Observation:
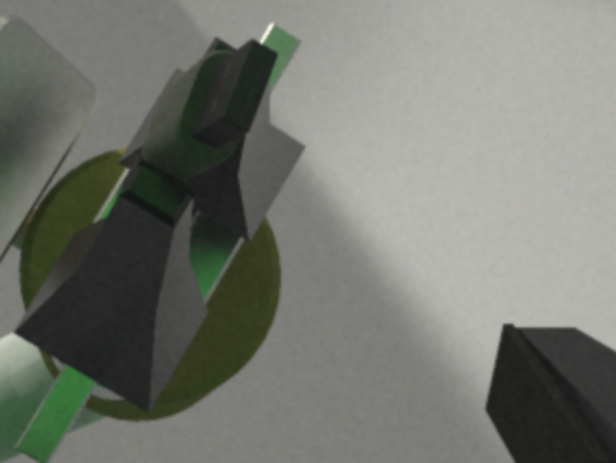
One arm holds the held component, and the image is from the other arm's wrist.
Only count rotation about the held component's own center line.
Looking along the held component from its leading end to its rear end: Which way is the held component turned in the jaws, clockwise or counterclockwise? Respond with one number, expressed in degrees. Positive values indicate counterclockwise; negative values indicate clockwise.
11
